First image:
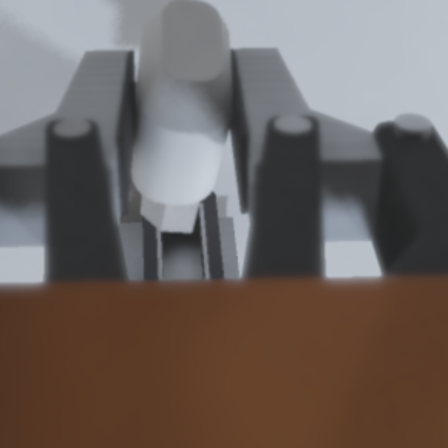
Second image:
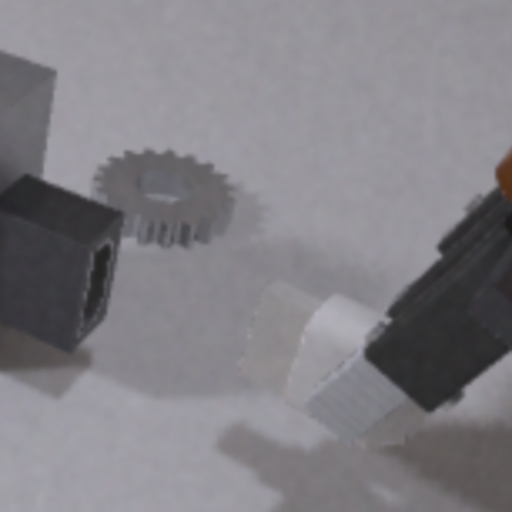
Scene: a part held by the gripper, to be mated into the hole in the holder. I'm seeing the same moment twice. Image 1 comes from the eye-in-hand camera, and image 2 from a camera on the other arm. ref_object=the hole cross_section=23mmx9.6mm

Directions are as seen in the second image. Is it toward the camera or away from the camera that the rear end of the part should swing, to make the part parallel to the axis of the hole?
Away

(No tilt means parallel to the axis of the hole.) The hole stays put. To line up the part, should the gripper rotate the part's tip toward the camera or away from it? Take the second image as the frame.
Rotate the tip 6° toward the camera.
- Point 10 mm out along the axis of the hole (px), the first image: (181, 227)
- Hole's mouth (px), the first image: (182, 250)
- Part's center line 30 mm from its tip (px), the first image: (185, 72)

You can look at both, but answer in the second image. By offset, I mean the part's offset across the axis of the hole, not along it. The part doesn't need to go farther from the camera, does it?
Yes, it does.

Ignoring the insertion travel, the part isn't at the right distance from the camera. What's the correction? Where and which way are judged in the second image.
Move it farther from the camera.
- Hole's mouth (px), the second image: (96, 284)
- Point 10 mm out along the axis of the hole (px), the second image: (135, 301)
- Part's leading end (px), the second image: (260, 323)
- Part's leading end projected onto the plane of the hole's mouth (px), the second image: (106, 259)
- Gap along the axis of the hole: 37.5 mm
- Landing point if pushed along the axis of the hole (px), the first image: (170, 272)

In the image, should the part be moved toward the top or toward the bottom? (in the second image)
Bottom

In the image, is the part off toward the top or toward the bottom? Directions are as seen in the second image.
Top

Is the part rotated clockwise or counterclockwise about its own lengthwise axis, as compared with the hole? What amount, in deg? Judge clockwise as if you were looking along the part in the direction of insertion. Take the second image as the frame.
Clockwise, 3°
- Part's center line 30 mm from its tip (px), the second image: (387, 388)
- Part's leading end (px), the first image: (165, 179)

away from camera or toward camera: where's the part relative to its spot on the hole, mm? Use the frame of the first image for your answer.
toward camera, 5.5 mm

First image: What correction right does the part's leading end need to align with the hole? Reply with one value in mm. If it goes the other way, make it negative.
2.9

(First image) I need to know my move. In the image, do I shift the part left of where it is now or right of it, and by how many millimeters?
Right of it, 2.9 mm
